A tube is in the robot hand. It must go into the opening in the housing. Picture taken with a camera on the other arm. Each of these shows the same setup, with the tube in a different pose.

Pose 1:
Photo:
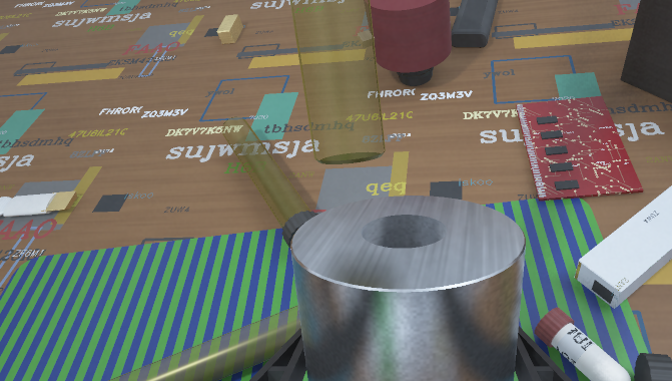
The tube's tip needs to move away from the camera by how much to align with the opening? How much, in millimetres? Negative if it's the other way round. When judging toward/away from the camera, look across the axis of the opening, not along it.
-8.8
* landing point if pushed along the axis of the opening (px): x=354, y=219
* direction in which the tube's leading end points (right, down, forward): [0.09, 0.94, 0.33]

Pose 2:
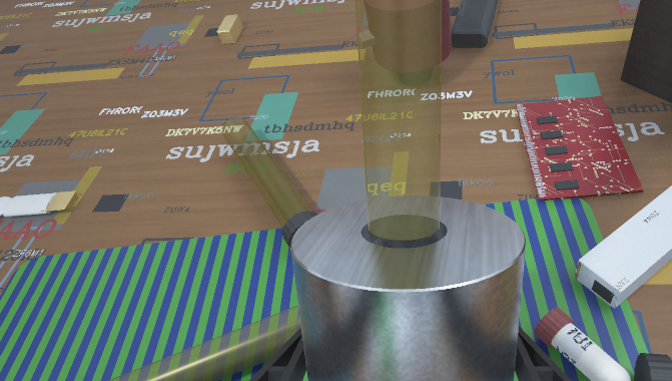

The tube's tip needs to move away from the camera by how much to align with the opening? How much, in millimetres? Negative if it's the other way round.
0.0
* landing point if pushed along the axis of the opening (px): x=404, y=230
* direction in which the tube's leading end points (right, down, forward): [0.02, 0.91, 0.41]

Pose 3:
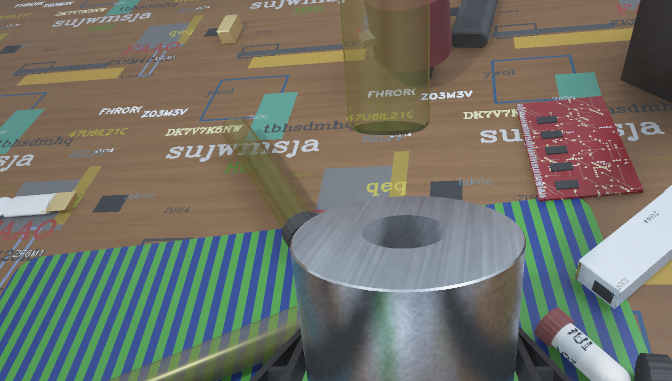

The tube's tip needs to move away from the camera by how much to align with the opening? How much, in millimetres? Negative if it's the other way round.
+4.0
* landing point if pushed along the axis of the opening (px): x=392, y=237
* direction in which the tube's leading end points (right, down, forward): [0.02, 0.91, 0.41]

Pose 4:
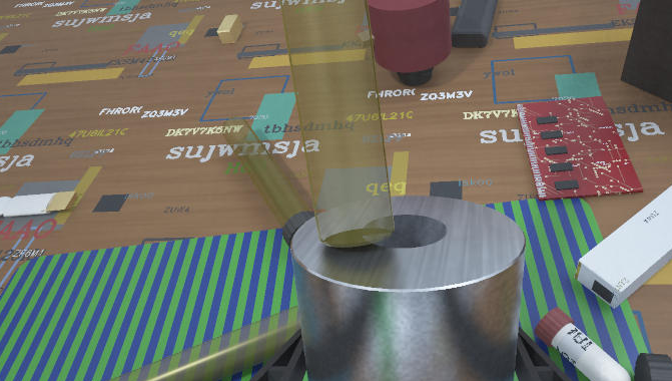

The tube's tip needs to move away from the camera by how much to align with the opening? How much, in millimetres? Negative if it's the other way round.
+6.4
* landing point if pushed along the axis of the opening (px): x=357, y=242
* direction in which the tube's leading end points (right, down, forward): [0.11, 0.96, 0.27]
